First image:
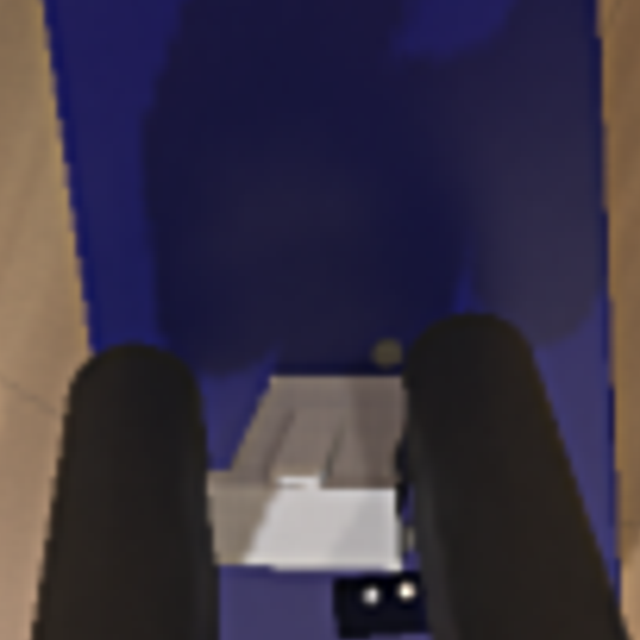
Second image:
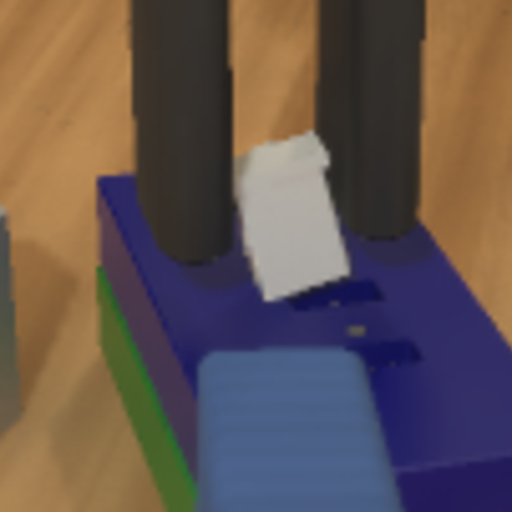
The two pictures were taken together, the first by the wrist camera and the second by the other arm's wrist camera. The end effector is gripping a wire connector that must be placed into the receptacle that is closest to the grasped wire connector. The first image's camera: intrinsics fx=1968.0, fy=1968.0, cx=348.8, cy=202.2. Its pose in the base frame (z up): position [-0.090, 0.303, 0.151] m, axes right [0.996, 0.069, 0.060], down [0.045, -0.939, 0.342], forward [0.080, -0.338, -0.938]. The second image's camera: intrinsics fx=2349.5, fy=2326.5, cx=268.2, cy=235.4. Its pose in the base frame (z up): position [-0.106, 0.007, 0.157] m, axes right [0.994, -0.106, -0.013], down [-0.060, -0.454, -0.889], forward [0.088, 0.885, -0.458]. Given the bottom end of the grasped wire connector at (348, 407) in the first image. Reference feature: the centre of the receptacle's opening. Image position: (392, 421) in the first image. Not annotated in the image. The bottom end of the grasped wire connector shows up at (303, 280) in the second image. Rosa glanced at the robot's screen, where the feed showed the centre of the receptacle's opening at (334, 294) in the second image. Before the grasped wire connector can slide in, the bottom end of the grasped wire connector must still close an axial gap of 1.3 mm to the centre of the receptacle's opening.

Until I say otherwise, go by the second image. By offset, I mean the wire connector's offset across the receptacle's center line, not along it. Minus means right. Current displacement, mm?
3.5 mm
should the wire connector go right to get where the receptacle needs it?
yes
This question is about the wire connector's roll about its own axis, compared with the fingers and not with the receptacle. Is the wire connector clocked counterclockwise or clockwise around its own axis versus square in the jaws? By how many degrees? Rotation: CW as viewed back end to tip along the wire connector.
0°
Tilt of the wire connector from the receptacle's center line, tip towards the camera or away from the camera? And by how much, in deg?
Away, 3°
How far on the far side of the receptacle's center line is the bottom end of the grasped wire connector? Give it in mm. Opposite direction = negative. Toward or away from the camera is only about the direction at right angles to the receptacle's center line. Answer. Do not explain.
1.2
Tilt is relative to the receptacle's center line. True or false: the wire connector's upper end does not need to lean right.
false
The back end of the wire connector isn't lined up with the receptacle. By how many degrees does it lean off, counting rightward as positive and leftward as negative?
-13°
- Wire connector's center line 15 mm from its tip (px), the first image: (306, 514)
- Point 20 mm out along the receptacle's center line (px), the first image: (419, 568)
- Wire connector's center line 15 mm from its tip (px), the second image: (272, 170)
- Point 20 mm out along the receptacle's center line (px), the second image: (334, 138)
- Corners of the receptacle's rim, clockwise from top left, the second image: (282, 290), (372, 278), (386, 299), (294, 311)
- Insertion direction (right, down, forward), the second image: [0.01, 0.89, 0.46]
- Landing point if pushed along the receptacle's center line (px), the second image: (303, 289)
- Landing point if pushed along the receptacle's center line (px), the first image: (347, 398)
